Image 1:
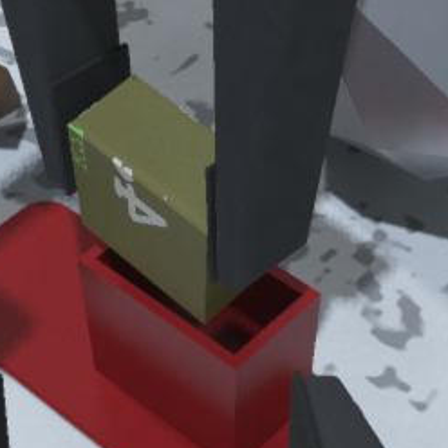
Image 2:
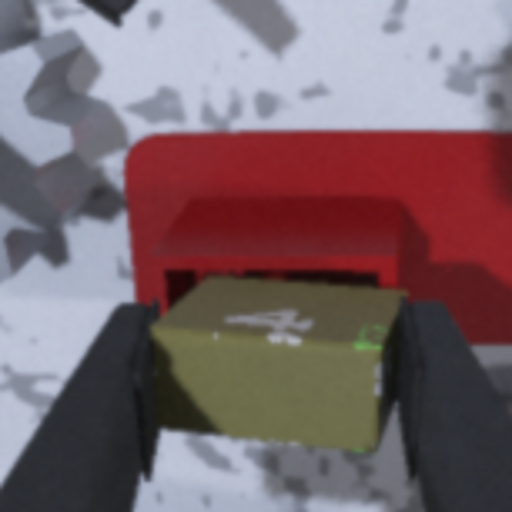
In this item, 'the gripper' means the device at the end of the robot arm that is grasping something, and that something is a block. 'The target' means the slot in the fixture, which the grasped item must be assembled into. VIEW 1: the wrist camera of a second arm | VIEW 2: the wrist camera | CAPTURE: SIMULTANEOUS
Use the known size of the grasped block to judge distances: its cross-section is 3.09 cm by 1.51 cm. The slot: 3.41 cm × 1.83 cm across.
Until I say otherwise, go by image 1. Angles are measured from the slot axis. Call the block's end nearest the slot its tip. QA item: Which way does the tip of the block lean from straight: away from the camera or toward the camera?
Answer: The tip leans 8° away from the camera.

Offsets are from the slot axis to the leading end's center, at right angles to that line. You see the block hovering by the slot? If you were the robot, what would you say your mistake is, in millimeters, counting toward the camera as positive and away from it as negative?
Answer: -4 mm

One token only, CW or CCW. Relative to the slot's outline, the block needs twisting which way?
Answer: CCW

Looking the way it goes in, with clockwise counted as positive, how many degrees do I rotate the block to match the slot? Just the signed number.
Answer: -2

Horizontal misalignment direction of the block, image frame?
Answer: left

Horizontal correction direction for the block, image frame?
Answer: right
